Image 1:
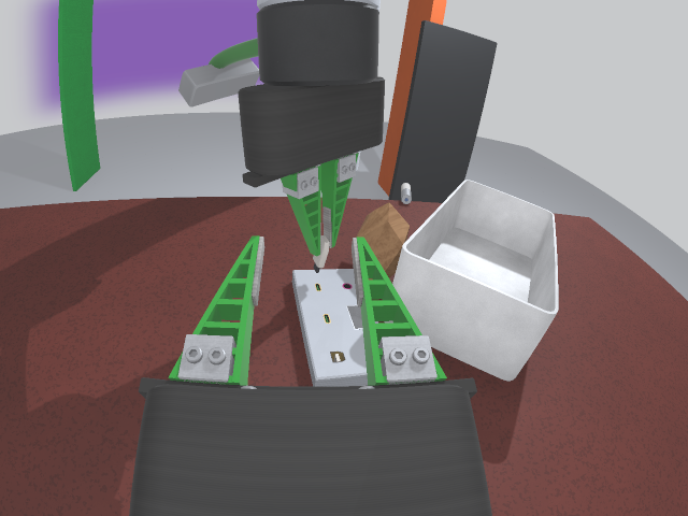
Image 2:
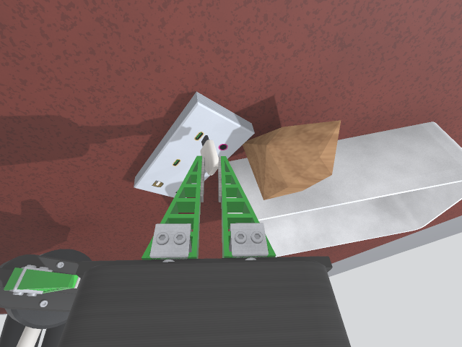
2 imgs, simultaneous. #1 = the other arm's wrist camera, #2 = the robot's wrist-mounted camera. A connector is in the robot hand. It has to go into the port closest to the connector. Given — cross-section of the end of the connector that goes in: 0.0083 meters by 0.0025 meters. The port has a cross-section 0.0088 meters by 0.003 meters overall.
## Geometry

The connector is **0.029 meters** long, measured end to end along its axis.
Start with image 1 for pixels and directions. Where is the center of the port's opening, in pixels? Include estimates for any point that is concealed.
(318, 287)
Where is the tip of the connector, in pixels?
(315, 270)
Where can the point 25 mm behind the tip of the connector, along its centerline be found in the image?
(324, 243)
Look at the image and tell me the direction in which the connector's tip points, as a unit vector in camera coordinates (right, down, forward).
[-0.27, 0.82, 0.51]
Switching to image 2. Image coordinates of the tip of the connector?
(204, 138)
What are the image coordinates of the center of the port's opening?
(199, 136)
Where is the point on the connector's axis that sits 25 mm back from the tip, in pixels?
(212, 166)
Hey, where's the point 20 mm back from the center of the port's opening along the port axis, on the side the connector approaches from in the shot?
(200, 155)
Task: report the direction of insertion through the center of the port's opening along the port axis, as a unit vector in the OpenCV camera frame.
[-0.15, -0.79, 0.60]
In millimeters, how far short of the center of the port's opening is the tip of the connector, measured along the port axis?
10.8 mm
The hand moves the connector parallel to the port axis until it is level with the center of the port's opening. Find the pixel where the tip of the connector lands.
(203, 128)
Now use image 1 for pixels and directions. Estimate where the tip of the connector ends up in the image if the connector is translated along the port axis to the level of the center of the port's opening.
(314, 281)
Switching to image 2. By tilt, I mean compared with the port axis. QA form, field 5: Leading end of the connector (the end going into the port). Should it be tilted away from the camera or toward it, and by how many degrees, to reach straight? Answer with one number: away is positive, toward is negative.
5.5°
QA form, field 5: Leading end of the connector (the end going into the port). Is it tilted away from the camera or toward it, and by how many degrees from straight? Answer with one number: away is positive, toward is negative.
-5.5°
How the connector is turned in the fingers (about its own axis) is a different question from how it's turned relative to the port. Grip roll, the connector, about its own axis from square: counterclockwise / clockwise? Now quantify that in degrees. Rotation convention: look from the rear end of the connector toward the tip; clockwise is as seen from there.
Hard to tell from this view: somewhere between 33.0° clockwise and 5.0° clockwise. I'd look again from closer, or from another side.
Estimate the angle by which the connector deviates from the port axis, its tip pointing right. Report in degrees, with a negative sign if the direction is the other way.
-7.0
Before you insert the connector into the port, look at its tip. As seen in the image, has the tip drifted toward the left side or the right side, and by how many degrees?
The left side, 7.0 degrees
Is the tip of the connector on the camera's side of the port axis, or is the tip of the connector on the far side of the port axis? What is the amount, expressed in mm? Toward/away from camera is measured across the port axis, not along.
Camera's side, 7.3 mm
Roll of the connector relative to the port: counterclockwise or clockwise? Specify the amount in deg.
Can't tell exactly from this view: probably between 0.0° and 28.0° counterclockwise. I'd look again from closer, or from another side.
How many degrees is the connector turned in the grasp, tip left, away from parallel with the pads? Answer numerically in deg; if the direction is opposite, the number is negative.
13.4
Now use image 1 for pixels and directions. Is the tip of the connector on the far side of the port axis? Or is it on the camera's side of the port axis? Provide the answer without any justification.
Far side
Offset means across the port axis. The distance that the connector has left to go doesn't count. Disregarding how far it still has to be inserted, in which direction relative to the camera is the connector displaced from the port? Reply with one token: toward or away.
away
